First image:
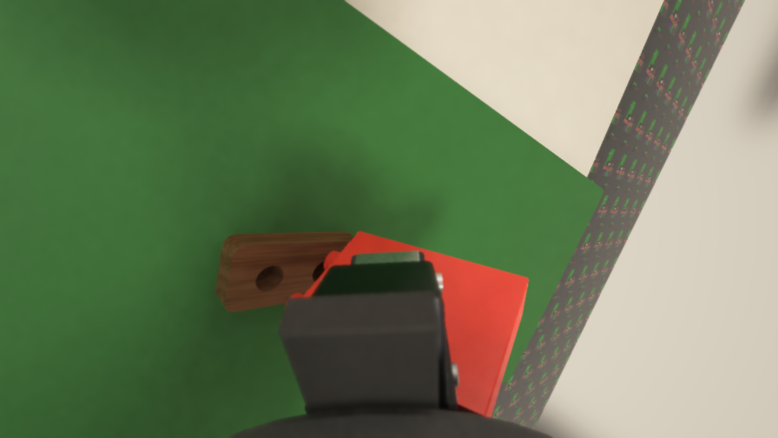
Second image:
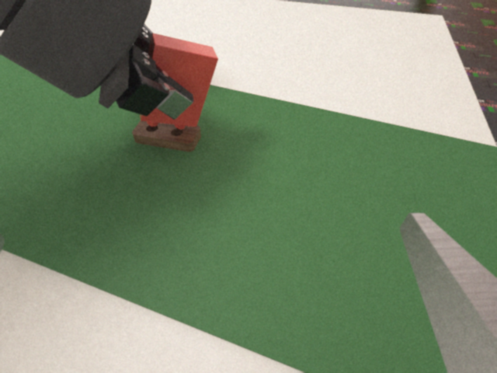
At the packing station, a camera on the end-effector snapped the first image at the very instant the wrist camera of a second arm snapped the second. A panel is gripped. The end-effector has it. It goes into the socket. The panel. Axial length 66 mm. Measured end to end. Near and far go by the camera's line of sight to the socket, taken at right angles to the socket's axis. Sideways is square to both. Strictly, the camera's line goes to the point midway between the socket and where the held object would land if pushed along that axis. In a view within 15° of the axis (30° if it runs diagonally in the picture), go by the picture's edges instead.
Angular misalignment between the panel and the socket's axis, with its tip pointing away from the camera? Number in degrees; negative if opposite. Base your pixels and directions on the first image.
-8
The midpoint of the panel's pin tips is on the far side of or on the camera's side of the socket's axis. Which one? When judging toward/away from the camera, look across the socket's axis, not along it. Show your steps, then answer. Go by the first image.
The first image: tip at x=312, y=282, socket at x=298, y=275
The second image: tip at x=166, y=124, socket at x=164, y=130
Let g be the gap along the axis, d the offset away from the first image's camera, and s the offset downward in the first image
s ≈ -1.6 mm
In the first image it looks 4.9 mm out along the axis: 0.68 g + 0.73 d + 0.01 s = 4.9
In the second image it looks 3.7 mm out along the axis: 0.8 g - 0.58 d - 0.18 s = 3.7
Solving: g = 5.5 mm, d = 1.6 mm
Final answer: far side
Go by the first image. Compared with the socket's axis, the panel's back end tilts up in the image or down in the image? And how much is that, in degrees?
up, 19 degrees
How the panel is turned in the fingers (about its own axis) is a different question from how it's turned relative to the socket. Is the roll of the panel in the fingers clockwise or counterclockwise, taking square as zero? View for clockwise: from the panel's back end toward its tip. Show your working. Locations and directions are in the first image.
Across its tip, its midline runs from x=284, y=314 to x=336, y=254
Square in the fingers, that would run from x=283, y=312 to x=337, y=256
So it's rolled about 5° counterclockwise
Final answer: counterclockwise
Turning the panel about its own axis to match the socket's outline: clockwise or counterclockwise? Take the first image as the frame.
clockwise
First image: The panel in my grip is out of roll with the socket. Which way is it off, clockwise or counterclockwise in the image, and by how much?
Counterclockwise, by 31°.
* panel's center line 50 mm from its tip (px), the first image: x=450, y=333
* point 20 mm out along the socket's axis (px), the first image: x=329, y=306
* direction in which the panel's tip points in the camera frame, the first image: [-0.87, -0.22, 0.43]
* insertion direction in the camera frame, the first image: [-0.64, -0.38, 0.66]
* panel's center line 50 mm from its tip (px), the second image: x=180, y=67
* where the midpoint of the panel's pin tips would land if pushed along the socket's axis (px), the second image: x=167, y=130
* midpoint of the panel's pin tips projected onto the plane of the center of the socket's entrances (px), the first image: x=304, y=274
